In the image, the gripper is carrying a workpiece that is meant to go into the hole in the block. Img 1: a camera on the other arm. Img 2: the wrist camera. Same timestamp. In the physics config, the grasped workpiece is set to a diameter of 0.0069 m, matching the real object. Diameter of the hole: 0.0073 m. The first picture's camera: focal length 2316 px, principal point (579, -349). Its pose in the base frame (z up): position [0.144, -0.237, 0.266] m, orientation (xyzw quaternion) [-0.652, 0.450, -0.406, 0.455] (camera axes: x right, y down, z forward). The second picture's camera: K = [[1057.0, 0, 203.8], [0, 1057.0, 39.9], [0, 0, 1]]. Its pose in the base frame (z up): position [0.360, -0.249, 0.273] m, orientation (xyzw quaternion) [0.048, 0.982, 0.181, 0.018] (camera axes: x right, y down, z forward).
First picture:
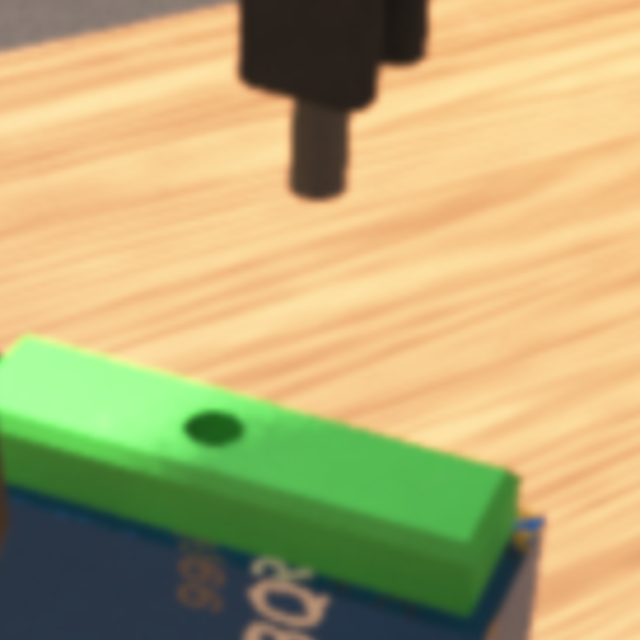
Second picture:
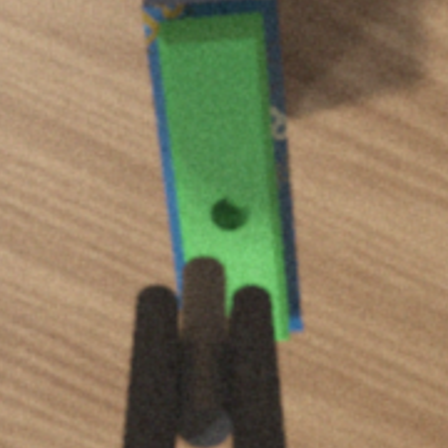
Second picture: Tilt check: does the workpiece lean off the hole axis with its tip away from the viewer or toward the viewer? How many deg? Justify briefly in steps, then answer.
Tip at (204, 273)
30 mm back along its center line: (204, 418)
If it were straight, that would be at (200, 409)
The difference has a component of 8.8 px away from the viewer
At about 6.48 px/mm, that's 8.8 / 6.48 = 1.4 mm
Its back end leans asin(1.4 / 30) = 3° that way, so its tip points toward the viewer
Answer: toward, 3°

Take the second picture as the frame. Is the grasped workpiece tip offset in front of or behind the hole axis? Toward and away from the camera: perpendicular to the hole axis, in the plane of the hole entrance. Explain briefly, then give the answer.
The second picture: tip at (204, 273), hole at (229, 214)
The first picture: tip at (317, 187), hole at (213, 428)
Let g be the gap along the axis, d the offset away from the second picture's camera, and s the offset to the right in the second picture
s ≈ -4.1 mm
In the second picture it looks 8.8 mm out along the axis: 0.5 g + 0.86 d + 0.02 s = 8.8
In the first picture it looks 26.3 mm out along the axis: 0.83 g + 0.25 d - 0.5 s = 26.3
Solving: g = 31.6 mm, d = -8.1 mm
Answer: in front

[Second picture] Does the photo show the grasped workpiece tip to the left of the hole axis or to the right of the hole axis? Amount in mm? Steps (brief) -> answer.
Tip at (204, 273), hole at (229, 214)
Gap along the axis ≈ 31.8 mm
Pushed straight in, it lands at (207, 173)
Its miss has a component of 22.6 px to the left
Scale that way ≈ 5.54 px/mm
Offset = 22.6 / 5.54 = 4.1 mm
Answer: left, 4.1 mm
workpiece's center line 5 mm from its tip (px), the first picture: (319, 147)
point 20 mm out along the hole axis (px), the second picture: (230, 276)
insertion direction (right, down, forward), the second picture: [0.02, -0.36, 0.93]
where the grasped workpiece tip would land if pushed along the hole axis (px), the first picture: (293, 432)
